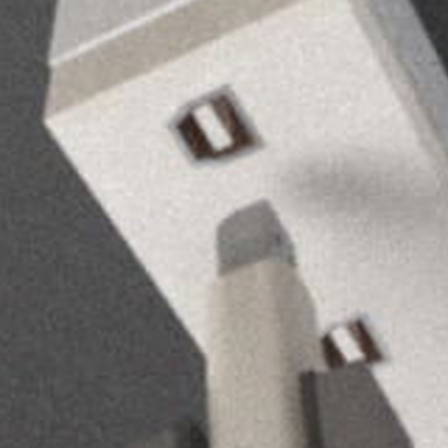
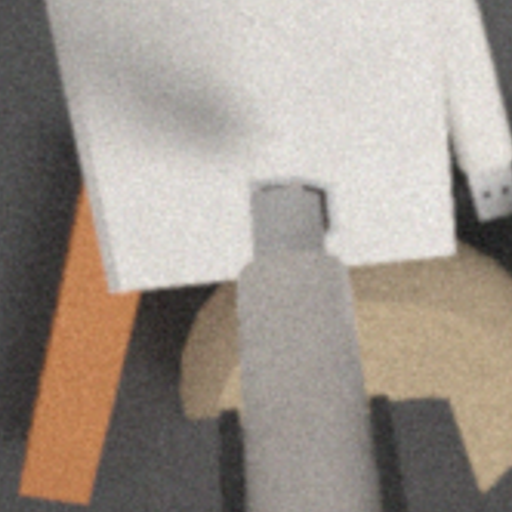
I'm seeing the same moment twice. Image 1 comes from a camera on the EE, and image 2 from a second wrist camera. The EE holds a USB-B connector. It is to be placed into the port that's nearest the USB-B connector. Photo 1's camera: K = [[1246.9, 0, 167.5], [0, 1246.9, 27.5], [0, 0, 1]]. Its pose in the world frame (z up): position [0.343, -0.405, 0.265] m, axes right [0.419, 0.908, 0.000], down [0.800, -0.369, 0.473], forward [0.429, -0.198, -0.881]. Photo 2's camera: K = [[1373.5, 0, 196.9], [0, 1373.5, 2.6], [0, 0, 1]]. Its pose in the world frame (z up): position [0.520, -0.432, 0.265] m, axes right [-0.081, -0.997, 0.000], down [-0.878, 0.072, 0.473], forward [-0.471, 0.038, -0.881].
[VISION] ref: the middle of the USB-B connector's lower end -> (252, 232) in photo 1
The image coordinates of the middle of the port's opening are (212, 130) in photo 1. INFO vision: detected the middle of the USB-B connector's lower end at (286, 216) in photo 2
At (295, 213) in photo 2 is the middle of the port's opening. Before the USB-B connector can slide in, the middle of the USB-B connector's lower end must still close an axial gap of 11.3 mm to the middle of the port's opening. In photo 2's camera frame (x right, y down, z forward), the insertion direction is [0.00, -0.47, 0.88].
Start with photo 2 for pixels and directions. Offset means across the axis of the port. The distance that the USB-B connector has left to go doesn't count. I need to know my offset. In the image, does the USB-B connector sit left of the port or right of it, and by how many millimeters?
Left of it, 0.9 mm

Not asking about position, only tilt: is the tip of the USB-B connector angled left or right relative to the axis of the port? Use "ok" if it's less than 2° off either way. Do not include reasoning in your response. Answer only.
ok

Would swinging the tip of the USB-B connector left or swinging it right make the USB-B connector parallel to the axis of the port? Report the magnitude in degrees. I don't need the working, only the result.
0°

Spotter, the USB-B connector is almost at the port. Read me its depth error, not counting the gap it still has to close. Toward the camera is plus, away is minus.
+8.2 mm

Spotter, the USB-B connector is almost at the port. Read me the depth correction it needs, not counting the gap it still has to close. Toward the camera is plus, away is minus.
-8.2 mm
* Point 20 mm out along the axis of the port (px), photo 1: (218, 230)
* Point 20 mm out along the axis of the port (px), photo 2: (307, 329)
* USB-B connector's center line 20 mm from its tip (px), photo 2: (299, 345)
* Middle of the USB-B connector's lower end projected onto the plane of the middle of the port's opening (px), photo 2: (281, 156)
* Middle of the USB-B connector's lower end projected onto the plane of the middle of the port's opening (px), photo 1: (247, 176)
